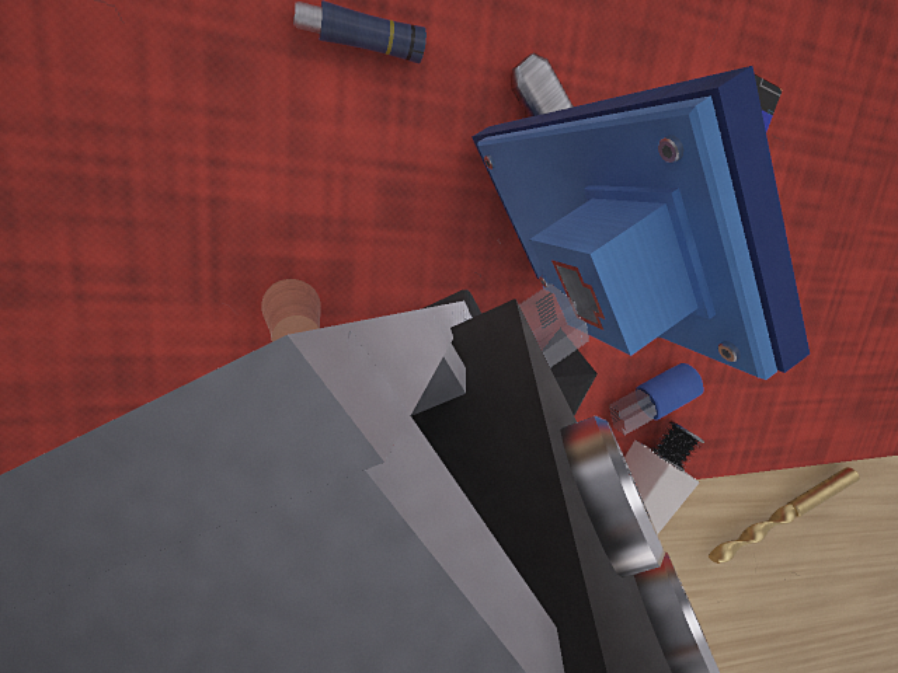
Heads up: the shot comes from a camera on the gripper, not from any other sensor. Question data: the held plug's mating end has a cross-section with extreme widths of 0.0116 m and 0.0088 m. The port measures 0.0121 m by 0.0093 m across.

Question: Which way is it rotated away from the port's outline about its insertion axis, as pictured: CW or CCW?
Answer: CW
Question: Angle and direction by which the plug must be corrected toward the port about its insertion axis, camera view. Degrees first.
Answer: 22° counterclockwise
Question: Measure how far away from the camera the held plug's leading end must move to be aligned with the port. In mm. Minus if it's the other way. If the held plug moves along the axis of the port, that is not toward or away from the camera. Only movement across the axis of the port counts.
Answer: 5.6
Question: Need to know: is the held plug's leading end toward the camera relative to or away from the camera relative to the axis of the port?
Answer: toward
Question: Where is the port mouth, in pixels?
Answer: (577, 294)
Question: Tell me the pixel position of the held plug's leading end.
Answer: (568, 314)
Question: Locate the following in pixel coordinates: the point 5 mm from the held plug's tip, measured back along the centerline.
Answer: (545, 329)
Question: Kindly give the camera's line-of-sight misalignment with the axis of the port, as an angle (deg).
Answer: 68
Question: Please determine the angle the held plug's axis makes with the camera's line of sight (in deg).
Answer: 70
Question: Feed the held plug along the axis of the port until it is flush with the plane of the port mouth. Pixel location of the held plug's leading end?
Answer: (593, 296)
